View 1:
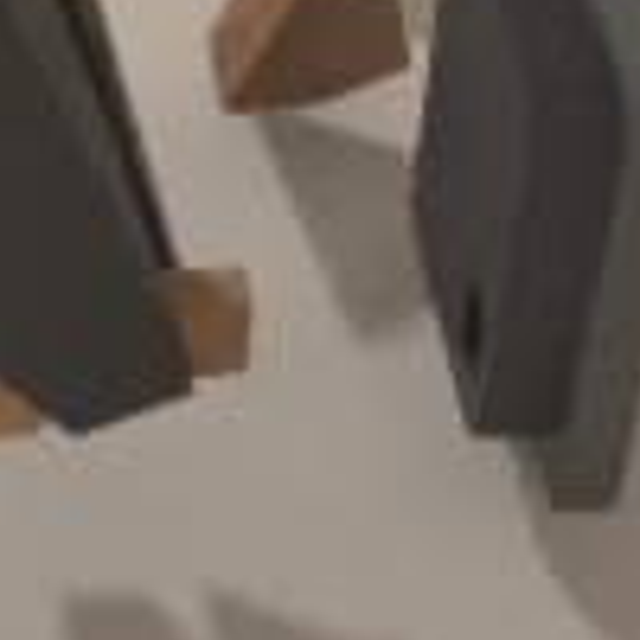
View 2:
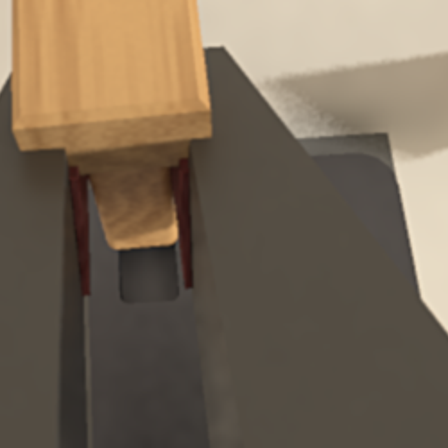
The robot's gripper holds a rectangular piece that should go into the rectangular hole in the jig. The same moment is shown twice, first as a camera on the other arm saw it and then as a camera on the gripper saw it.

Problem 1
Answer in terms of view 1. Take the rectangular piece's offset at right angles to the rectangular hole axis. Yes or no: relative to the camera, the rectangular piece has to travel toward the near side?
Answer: No

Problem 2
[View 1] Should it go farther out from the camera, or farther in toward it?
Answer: Farther out from the camera, 2.4 mm.

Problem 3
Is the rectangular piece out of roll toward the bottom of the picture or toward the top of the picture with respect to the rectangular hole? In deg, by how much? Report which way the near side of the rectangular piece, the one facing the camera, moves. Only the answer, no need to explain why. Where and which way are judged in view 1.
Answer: up, 1 deg

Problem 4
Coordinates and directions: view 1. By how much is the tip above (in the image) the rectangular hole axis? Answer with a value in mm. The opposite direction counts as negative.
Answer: 2.3

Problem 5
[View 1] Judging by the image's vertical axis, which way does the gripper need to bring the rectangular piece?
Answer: Down

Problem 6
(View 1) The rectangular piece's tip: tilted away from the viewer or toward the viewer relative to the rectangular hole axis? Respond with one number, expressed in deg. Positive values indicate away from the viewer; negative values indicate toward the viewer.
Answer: 1
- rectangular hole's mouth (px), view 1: (472, 327)
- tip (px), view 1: (246, 319)
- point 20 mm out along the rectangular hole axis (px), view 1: (343, 331)
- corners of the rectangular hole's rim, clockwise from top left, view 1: (471, 268), (485, 316), (473, 385), (460, 337)
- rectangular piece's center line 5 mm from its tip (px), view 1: (213, 321)
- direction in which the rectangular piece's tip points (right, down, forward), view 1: [0.99, -0.04, 0.13]
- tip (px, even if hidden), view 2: (139, 199)
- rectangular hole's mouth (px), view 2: (147, 259)
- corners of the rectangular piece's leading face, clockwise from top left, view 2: (108, 160), (164, 155), (172, 240), (113, 245)
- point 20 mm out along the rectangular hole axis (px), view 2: (142, 216)
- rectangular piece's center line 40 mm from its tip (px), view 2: (109, 56)
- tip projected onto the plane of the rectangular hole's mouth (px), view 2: (148, 278)
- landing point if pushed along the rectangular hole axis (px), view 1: (475, 311)
